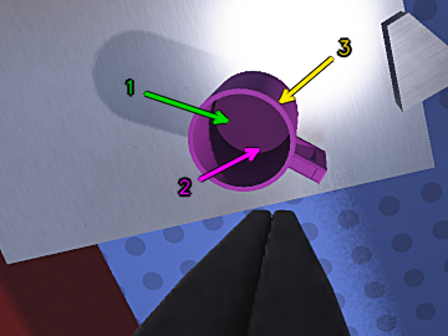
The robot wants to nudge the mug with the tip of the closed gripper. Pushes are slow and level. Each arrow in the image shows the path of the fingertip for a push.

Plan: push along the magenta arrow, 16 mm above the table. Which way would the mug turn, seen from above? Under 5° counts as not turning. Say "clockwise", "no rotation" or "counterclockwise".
counterclockwise
